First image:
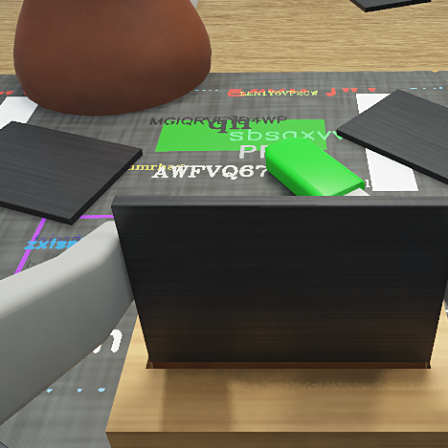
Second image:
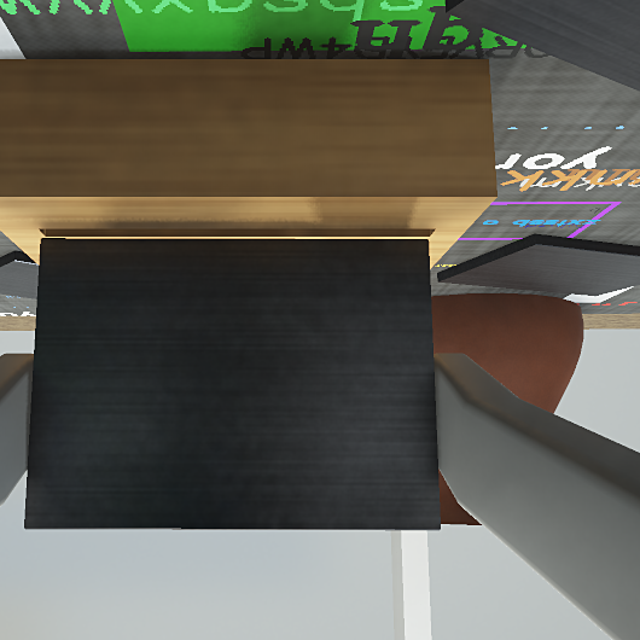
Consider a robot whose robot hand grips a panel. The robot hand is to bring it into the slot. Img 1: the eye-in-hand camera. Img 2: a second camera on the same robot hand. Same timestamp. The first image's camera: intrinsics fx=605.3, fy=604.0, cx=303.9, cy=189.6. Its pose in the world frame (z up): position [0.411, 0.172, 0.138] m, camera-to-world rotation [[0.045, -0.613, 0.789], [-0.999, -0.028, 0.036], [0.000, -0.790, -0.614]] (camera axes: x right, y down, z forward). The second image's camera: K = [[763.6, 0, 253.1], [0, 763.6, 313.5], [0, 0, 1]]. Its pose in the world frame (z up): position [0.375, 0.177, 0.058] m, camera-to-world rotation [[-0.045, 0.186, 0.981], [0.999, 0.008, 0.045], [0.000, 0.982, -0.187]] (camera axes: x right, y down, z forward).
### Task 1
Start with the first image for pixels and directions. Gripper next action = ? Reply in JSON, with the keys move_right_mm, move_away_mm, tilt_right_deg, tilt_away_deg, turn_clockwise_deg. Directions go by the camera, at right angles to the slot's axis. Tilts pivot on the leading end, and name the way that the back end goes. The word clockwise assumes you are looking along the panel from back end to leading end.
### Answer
{"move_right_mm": -0.4, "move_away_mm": 0.2, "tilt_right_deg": 0, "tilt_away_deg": 0, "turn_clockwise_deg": 0}
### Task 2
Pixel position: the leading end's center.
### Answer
(290, 356)
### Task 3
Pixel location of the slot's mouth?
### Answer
(288, 360)
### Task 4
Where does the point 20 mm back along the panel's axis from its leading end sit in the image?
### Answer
(289, 297)
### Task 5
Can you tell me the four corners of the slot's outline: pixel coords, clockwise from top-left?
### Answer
(149, 352), (427, 352), (431, 368), (145, 368)
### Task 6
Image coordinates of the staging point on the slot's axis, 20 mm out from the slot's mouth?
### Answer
(286, 301)
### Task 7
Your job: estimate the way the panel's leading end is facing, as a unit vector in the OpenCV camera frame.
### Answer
[0.00, 0.79, 0.61]
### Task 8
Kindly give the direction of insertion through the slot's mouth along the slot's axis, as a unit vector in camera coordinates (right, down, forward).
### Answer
[0.00, 0.79, 0.61]
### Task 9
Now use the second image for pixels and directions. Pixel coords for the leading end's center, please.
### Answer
(234, 240)
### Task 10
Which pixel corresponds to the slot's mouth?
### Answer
(237, 232)
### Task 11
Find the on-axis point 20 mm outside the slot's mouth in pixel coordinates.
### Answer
(236, 352)
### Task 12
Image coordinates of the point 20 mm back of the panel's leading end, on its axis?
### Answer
(233, 361)
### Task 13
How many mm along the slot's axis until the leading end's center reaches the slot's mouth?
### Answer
1.5 mm
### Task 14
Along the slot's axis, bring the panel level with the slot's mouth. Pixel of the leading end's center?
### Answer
(234, 232)
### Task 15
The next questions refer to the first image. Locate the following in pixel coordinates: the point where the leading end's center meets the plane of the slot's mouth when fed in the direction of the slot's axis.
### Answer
(290, 360)
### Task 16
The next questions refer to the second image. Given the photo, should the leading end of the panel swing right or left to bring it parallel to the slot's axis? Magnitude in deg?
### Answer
0°
